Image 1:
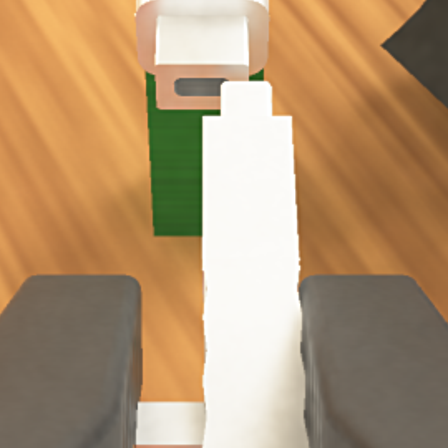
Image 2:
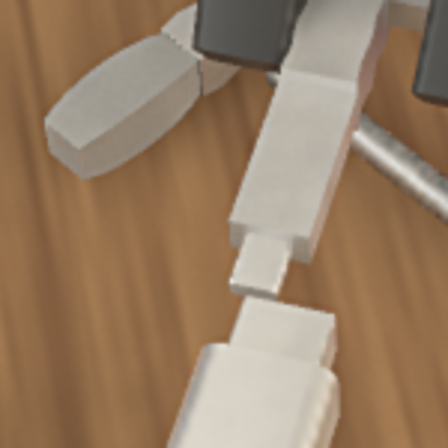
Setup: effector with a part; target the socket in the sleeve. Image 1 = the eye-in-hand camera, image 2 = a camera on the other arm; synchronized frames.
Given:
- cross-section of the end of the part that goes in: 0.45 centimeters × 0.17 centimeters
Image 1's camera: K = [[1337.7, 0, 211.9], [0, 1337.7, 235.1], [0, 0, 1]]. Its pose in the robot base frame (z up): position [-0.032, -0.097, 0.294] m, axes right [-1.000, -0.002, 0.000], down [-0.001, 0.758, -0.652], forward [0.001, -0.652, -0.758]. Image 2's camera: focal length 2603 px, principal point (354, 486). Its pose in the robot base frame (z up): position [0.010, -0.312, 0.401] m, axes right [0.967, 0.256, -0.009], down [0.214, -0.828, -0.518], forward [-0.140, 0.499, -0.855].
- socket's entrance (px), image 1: (202, 87)
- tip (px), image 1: (245, 88)
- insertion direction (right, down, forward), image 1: [0.00, -0.76, 0.65]
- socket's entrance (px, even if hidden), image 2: (290, 323)
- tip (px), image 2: (252, 292)
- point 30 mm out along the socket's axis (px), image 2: (376, 70)
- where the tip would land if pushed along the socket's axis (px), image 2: (247, 305)
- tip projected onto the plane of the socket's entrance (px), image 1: (245, 76)

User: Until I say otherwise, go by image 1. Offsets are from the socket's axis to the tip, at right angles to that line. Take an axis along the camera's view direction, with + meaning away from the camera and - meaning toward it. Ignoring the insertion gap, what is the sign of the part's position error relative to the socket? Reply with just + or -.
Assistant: -

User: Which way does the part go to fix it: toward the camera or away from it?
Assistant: Away from the camera, 1 mm.

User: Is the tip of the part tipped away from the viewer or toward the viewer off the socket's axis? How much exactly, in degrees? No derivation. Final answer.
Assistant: 0°
